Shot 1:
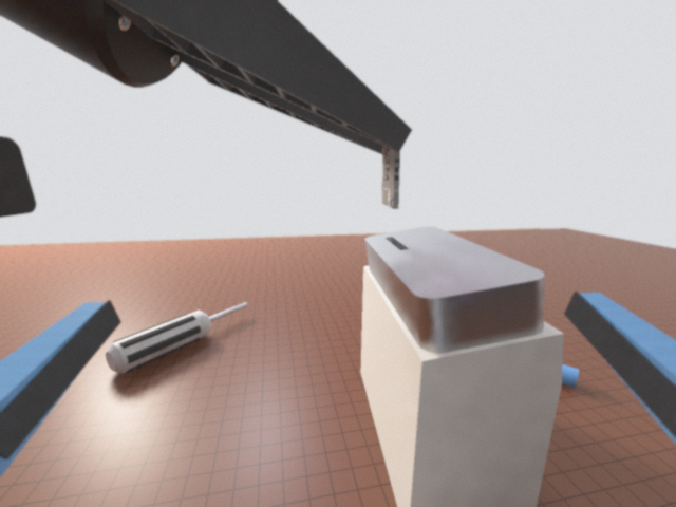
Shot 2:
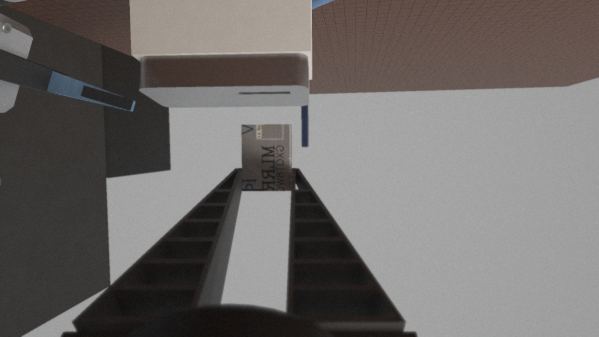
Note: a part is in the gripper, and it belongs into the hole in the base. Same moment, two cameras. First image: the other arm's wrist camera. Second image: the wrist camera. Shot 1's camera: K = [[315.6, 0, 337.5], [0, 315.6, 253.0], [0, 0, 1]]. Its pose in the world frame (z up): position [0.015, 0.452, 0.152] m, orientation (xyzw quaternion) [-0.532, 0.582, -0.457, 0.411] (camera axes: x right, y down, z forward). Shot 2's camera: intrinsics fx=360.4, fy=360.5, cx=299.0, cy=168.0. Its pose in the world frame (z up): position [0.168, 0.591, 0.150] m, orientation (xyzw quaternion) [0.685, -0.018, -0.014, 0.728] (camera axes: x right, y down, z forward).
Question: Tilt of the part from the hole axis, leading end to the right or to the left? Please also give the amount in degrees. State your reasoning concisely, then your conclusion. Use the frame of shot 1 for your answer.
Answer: Leading end at x=389, y=206
20 mm back along its center line: x=390, y=156
If it were straight, that would be at x=384, y=156
The difference has a component of 6.6 px to the right
At about 2.54 px/mm, that's 6.6 / 2.54 = 2.6 mm
Its rear end leans asin(2.6 / 20) = 7° that way, so its leading end points to the left
Answer: 7° left
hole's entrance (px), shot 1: x=395, y=242
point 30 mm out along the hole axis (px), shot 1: x=388, y=171
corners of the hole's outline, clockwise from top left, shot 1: x=384, y=237, x=392, y=236, x=409, y=249, x=400, y=250
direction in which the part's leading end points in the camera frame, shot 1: [0.02, 0.97, 0.25]
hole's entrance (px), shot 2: x=264, y=93
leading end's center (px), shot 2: x=266, y=124
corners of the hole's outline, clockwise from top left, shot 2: x=237, y=92, x=290, y=91, x=290, y=93, x=239, y=94
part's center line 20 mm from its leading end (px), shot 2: x=267, y=166
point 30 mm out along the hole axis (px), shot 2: x=263, y=154
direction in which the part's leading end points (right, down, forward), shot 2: [-0.01, -1.00, -0.03]
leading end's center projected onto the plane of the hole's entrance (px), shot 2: x=266, y=92
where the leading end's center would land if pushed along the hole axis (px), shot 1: x=393, y=242
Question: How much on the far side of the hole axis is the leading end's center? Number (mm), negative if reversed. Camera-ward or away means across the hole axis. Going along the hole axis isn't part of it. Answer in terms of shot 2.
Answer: -0.8
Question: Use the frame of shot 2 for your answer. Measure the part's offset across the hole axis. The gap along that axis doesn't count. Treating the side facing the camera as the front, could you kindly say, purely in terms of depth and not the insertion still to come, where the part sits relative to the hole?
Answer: In front of it
